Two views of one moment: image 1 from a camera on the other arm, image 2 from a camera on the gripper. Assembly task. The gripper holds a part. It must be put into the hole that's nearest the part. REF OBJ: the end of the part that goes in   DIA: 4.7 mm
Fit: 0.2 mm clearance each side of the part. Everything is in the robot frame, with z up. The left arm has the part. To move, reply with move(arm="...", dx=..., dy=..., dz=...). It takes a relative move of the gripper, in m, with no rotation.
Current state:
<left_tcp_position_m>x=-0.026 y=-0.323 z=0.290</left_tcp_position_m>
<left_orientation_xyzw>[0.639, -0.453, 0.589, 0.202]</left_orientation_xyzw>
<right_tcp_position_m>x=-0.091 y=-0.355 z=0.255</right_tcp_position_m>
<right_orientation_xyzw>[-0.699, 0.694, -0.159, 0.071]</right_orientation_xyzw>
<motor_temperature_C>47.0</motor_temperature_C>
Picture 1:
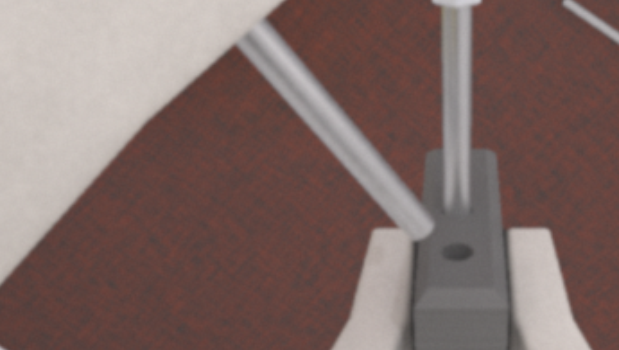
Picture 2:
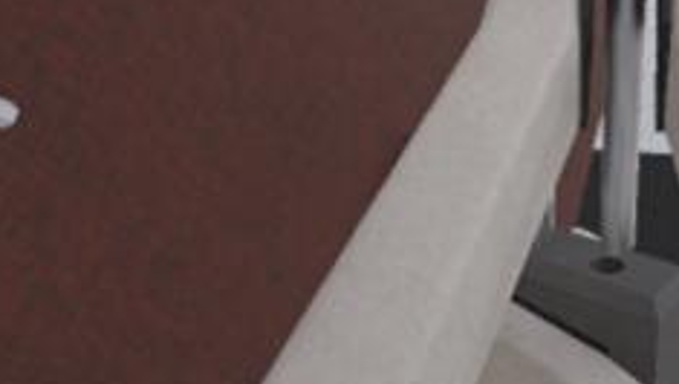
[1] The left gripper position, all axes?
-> x=-0.026 y=-0.323 z=0.290
